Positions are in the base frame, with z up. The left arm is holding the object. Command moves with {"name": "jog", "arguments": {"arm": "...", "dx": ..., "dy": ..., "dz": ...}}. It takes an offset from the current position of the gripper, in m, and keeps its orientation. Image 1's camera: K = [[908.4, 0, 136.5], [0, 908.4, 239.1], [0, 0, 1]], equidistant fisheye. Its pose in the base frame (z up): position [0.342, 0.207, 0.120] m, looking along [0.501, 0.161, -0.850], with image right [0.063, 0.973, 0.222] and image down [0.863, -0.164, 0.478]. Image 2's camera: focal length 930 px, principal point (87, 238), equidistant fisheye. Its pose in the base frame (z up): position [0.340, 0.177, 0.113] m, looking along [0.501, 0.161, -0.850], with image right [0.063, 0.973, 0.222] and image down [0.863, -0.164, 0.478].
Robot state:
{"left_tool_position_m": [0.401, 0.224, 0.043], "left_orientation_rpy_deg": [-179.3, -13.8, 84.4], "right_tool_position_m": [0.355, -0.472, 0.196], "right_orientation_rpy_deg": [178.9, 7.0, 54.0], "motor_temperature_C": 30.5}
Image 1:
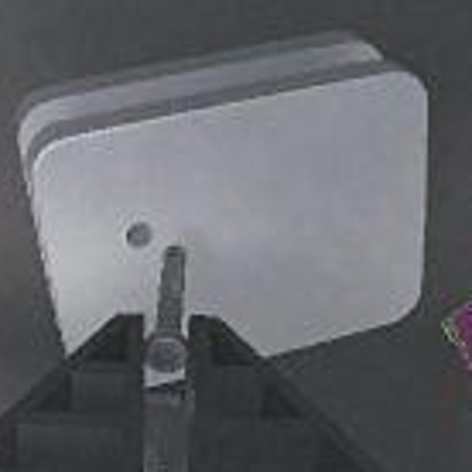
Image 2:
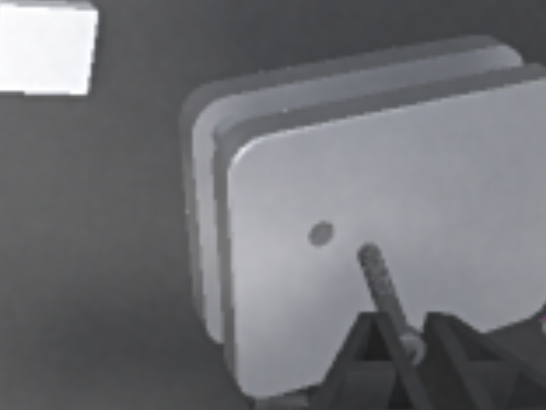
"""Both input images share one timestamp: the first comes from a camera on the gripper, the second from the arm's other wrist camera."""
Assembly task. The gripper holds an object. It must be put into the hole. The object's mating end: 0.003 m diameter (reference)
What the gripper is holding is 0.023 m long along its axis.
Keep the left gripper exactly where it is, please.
{"name": "jog", "arguments": {"arm": "left", "dx": 0.000, "dy": 0.000, "dz": 0.000}}

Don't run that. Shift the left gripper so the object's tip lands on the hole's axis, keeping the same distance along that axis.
{"name": "jog", "arguments": {"arm": "left", "dx": 0.001, "dy": -0.003, "dz": 0.000}}
